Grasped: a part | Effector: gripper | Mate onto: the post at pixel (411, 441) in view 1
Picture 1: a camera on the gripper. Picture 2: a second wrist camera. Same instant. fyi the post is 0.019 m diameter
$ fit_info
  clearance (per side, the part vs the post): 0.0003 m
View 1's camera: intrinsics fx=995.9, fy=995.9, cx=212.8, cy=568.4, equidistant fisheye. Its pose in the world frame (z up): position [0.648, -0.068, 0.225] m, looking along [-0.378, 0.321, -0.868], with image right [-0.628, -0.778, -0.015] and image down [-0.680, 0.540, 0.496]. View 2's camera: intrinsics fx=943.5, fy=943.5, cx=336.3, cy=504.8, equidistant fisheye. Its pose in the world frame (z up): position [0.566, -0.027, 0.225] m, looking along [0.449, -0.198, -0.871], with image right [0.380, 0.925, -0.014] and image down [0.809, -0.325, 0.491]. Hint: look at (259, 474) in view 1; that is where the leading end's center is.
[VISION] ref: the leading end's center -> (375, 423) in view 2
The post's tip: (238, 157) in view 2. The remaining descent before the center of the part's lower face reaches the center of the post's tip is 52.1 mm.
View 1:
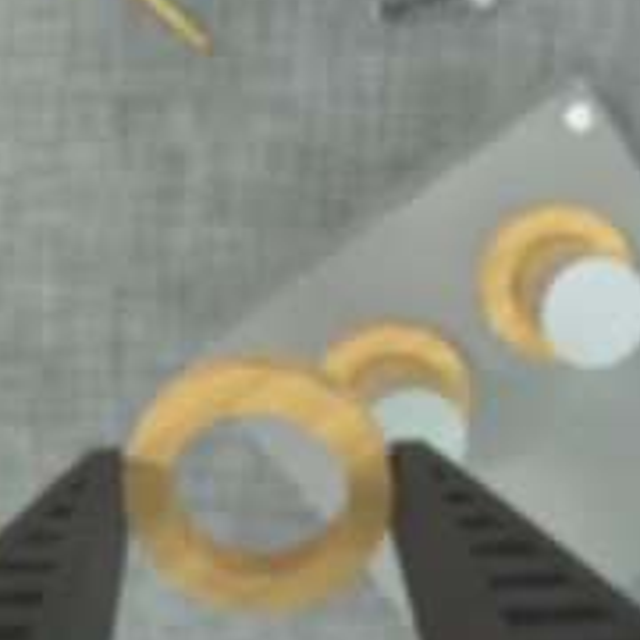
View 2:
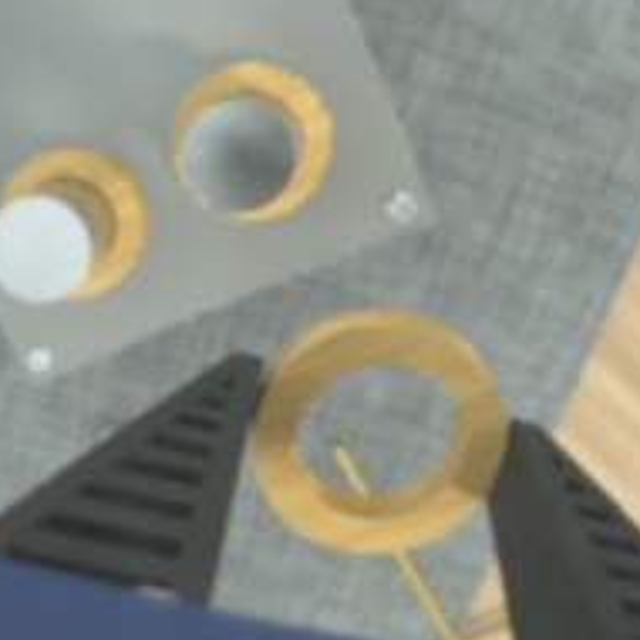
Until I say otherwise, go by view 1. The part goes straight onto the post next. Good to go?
Not yet. Tilt the part's back end 6° to the right, pivoting on its leading end. Shift the part 20.8 mm to the right and 24.5 mm further from the camera. Then guide it straight on.

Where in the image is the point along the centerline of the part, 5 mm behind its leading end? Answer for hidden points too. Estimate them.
(256, 494)

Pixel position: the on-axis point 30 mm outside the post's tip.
(445, 523)

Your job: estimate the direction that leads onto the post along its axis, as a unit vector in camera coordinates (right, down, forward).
[0.01, -0.50, 0.87]

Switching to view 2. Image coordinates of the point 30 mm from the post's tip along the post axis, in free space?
(212, 189)

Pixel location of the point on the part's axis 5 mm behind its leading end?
(380, 442)

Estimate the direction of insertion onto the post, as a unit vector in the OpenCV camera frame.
[0.01, -0.49, 0.87]

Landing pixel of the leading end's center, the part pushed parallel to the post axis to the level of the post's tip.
(368, 296)

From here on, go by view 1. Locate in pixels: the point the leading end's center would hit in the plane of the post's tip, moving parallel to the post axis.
(250, 341)

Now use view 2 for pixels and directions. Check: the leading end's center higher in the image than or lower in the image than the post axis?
Lower
